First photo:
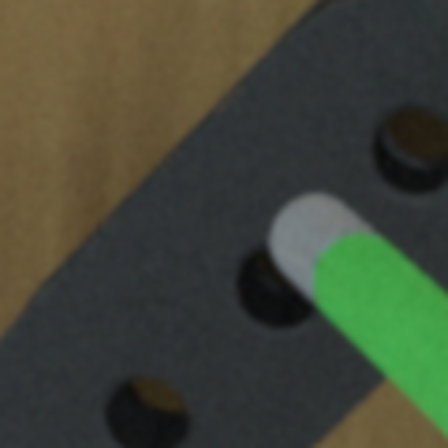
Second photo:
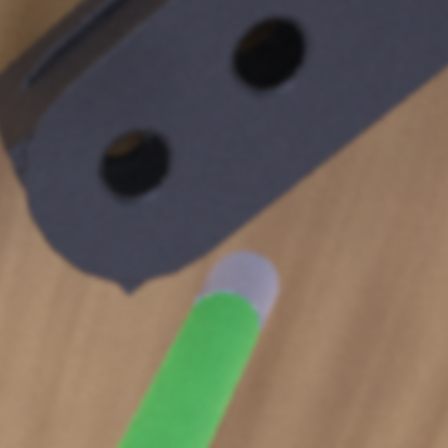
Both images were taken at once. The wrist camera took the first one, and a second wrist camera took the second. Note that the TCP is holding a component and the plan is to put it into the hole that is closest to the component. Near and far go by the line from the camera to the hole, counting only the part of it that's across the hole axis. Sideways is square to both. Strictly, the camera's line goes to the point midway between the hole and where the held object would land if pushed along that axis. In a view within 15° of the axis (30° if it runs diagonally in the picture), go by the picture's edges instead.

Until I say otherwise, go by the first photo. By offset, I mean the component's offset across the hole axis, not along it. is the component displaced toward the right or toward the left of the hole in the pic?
toward the left

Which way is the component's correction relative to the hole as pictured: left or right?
Right

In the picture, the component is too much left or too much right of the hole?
Too much left

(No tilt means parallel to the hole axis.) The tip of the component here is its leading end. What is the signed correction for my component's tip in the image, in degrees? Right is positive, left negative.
23°

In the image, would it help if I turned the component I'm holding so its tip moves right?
Yes

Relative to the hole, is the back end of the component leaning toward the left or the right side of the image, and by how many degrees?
Toward the right side, 23 degrees

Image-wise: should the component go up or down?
Down

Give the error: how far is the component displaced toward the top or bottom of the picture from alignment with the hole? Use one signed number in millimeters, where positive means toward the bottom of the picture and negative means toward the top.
-1 mm
